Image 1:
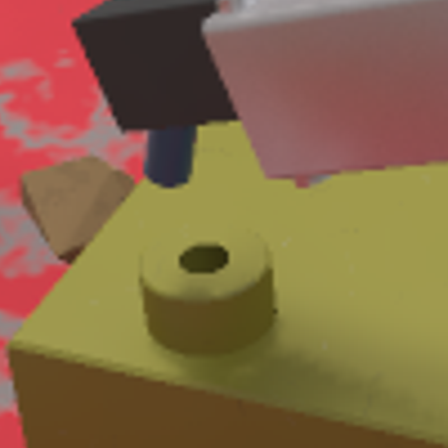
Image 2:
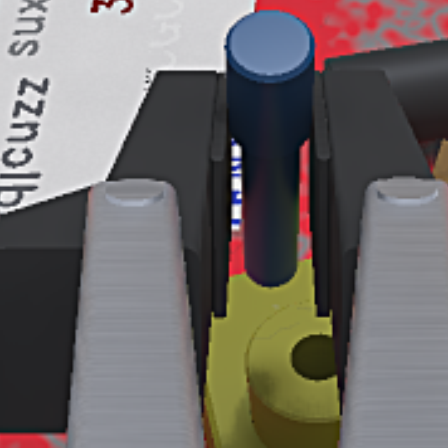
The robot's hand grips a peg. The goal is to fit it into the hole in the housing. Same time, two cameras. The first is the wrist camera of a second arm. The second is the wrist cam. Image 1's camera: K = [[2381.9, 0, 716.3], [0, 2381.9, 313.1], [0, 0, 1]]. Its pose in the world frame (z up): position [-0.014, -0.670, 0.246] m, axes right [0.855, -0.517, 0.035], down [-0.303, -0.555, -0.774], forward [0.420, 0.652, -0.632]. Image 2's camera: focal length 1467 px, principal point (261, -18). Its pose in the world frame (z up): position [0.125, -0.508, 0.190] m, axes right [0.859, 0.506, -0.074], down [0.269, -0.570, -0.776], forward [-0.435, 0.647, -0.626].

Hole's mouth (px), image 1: (204, 258)
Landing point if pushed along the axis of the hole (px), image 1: (180, 275)
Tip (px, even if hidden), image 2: (271, 266)
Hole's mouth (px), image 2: (318, 357)
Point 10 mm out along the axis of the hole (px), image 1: (196, 200)
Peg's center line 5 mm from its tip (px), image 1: (170, 147)
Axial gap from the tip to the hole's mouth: 16.7 mm
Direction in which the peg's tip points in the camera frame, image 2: [0.01, 0.63, 0.78]
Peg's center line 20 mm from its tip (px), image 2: (270, 174)

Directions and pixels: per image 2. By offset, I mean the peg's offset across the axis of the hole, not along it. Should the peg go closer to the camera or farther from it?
Closer

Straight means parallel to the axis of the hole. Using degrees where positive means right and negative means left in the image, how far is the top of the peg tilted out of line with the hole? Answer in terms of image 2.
3°

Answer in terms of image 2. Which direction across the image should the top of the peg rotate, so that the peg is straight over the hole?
Left
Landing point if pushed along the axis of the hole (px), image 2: (280, 355)
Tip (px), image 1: (166, 176)

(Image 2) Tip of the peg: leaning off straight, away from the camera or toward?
Away
